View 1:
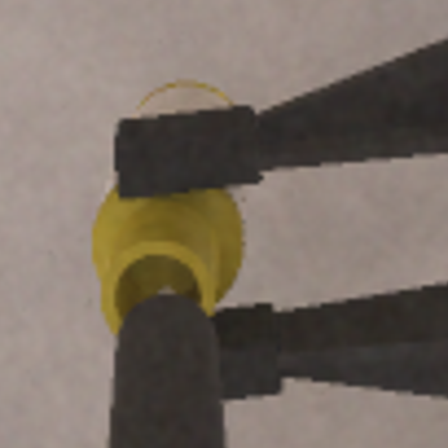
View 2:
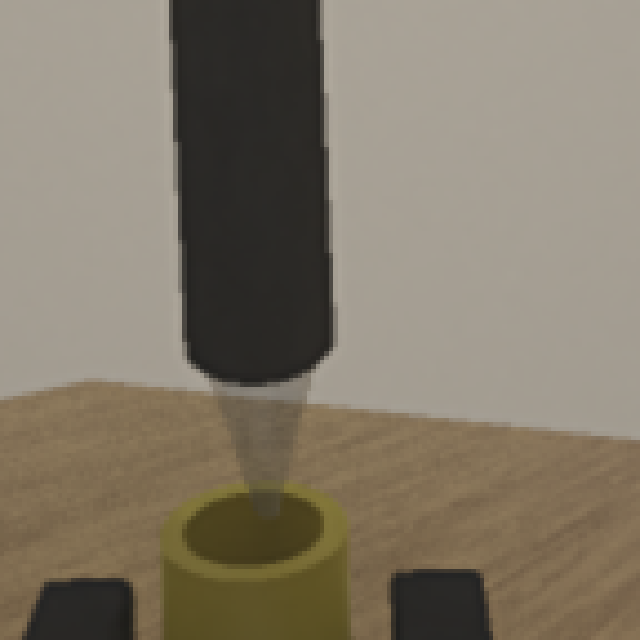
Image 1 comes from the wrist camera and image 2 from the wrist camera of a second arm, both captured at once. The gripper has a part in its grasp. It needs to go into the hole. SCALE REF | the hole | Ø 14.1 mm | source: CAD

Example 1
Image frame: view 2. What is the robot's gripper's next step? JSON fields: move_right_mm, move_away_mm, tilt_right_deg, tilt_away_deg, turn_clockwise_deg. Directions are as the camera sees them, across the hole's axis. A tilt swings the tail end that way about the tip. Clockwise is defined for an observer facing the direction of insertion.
{"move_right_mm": -1.3, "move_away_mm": 1.8, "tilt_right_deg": 1, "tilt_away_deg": 5, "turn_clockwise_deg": 0}

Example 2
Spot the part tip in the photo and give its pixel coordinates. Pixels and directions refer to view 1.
[165, 293]

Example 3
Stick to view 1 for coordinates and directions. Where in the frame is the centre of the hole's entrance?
[157, 297]

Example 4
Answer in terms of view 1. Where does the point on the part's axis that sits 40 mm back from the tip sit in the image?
[167, 433]

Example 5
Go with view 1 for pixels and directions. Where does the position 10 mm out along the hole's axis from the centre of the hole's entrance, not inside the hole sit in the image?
[152, 327]

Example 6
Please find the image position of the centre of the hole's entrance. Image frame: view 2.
[254, 527]

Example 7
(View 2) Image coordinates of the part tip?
[267, 511]

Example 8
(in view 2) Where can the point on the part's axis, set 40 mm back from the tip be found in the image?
[249, 103]

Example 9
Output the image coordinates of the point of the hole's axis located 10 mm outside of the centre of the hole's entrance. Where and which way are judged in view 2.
[251, 422]

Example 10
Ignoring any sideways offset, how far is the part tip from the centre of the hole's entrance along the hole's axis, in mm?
2.3 mm

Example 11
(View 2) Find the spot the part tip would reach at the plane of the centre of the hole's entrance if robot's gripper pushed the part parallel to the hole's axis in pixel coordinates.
[268, 535]

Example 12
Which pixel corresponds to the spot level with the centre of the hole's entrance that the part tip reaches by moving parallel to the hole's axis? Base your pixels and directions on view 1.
[167, 287]
